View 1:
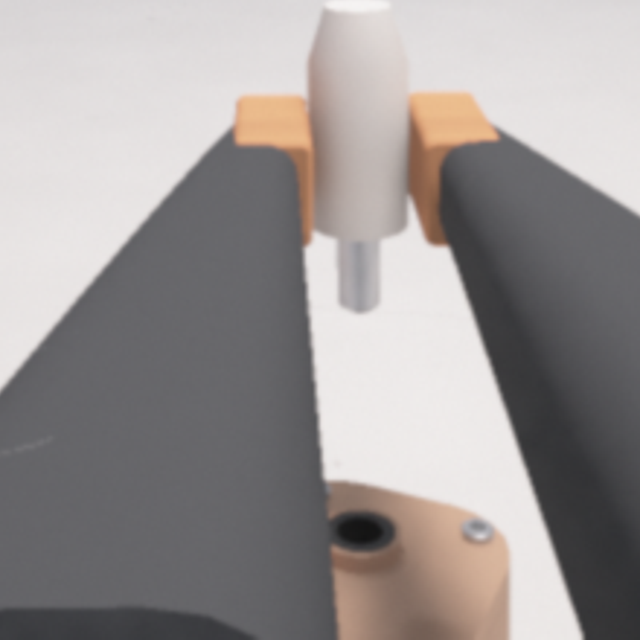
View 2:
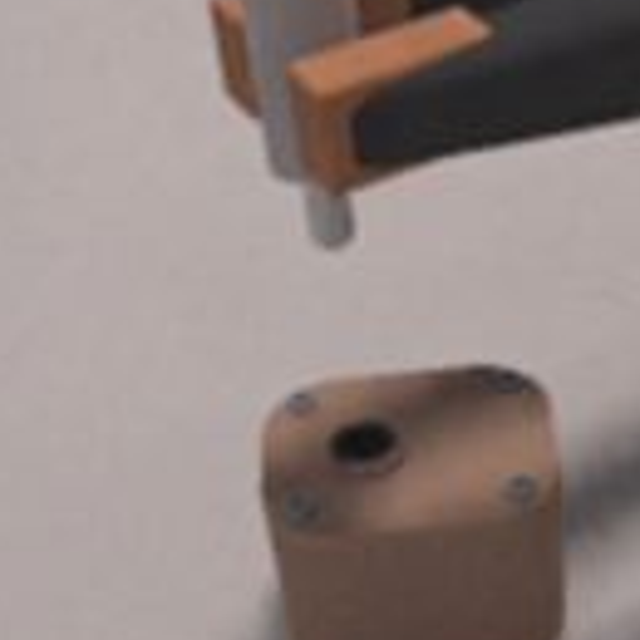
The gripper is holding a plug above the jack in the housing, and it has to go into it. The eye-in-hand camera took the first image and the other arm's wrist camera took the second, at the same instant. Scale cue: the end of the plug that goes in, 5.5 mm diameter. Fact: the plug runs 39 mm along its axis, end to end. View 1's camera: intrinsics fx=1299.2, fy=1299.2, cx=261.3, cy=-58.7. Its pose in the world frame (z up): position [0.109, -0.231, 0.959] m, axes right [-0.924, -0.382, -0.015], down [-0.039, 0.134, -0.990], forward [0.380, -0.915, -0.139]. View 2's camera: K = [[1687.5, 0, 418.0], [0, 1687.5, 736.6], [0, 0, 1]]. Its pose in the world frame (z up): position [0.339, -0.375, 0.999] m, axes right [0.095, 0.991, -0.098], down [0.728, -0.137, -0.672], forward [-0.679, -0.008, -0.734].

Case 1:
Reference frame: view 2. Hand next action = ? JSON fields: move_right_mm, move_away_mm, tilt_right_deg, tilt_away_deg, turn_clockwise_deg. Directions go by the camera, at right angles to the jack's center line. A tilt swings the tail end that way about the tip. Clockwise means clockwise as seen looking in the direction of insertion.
{"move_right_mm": 0.0, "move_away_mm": -0.1, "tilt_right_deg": 0, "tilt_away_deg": 0, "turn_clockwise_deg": 0}
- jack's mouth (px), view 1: (359, 531)
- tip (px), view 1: (358, 307)
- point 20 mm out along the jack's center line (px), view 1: (358, 384)
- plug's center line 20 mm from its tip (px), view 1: (358, 153)
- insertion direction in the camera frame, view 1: [0.02, 0.99, 0.14]
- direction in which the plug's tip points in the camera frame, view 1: [0.02, 0.99, 0.14]
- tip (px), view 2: (333, 241)
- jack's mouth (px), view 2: (364, 443)
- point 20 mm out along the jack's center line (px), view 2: (344, 315)
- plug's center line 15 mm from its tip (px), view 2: (315, 124)
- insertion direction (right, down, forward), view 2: [0.10, 0.67, 0.73]
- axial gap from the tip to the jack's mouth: 3.0 cm
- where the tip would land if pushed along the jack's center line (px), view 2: (364, 443)
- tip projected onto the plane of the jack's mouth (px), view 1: (360, 531)
